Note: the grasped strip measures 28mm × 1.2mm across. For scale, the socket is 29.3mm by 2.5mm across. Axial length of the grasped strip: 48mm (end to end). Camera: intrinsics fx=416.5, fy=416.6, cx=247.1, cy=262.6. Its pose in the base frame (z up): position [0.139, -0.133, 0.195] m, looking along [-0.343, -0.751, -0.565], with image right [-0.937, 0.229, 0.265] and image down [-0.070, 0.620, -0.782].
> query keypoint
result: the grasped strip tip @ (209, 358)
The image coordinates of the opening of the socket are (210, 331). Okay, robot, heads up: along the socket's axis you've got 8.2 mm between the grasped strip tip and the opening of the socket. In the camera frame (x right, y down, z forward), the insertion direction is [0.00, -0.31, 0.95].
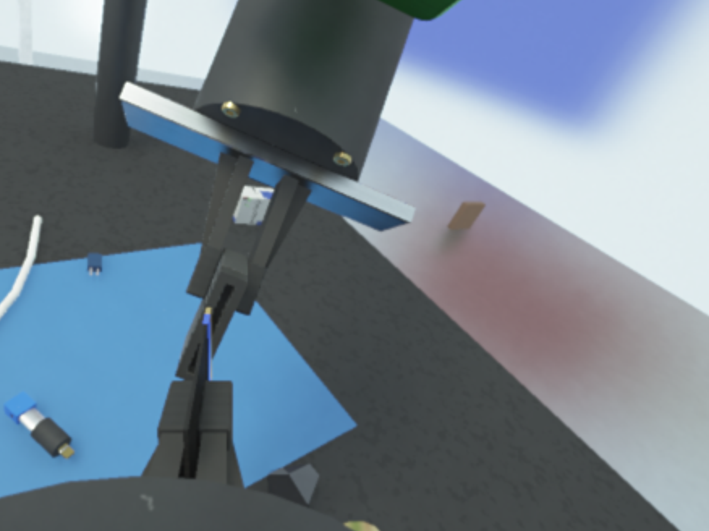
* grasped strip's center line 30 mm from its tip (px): (198, 433)
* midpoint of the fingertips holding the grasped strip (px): (202, 407)
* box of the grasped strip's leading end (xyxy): [206, 307, 212, 405]
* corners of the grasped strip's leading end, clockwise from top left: (206, 307), (210, 307), (212, 405), (207, 405)
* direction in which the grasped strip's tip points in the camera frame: [-0.02, -0.26, 0.97]
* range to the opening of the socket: 11.7 cm
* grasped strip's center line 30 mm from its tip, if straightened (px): (196, 440)
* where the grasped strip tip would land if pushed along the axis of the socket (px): (211, 342)
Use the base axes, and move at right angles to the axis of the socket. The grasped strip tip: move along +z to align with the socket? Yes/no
yes
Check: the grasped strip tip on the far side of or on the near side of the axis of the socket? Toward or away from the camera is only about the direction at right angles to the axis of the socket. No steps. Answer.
far side
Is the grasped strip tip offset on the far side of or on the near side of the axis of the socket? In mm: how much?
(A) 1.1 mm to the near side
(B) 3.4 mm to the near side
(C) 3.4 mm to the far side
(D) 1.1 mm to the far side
C
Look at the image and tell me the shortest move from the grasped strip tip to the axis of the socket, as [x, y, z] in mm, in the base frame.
[1.0, -1.4, 3.2]
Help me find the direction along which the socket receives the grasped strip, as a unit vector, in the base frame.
[-0.30, -0.91, -0.30]
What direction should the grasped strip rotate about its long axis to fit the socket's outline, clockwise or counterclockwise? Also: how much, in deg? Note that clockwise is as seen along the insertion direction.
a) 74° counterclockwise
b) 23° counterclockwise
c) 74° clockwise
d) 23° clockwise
d
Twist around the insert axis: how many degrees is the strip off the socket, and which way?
23°, counterclockwise
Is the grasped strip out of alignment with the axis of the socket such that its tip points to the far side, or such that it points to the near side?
far side
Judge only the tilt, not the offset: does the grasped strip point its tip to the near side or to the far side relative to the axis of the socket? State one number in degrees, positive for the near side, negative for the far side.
-3
